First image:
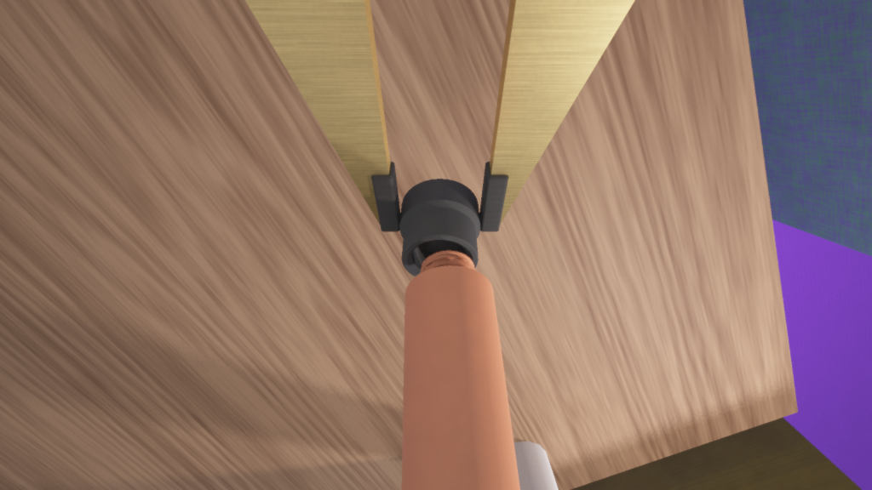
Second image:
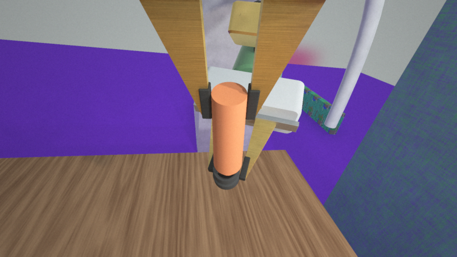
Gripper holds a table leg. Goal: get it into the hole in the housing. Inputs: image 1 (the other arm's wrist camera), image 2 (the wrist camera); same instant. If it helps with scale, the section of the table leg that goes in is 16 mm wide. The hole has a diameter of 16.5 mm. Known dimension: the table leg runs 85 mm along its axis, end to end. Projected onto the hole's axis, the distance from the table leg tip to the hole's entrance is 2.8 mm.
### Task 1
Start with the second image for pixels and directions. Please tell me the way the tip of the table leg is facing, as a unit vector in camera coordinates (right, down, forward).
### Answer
[-0.02, 0.62, 0.78]
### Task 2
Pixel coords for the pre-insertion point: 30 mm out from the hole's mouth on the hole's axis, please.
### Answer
(223, 153)
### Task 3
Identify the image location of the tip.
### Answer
(227, 167)
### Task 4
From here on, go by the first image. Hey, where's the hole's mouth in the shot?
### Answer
(440, 261)
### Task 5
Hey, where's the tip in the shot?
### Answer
(447, 268)
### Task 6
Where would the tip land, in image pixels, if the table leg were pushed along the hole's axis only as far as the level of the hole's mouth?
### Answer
(447, 261)
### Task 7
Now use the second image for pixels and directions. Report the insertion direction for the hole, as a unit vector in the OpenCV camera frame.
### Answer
[0.04, 0.54, 0.84]
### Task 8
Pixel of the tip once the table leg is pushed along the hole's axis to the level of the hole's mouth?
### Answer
(227, 168)
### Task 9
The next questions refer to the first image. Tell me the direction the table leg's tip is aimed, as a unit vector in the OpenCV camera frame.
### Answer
[-0.03, -0.68, 0.73]
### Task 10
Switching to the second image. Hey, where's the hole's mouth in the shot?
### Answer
(225, 168)
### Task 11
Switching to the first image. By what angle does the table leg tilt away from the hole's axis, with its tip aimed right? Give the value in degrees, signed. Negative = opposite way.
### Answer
-2
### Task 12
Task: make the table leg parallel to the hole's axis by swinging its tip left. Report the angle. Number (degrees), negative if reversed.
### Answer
-2
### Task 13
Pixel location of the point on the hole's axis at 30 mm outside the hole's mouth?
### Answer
(439, 359)
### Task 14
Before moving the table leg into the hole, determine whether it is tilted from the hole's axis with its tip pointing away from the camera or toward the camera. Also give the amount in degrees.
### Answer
away, 7°
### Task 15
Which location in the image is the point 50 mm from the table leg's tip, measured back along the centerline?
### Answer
(458, 461)
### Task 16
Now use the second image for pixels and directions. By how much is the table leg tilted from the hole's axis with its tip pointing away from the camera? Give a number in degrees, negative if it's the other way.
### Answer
-5
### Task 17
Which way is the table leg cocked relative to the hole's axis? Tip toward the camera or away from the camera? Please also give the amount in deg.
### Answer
toward, 5°
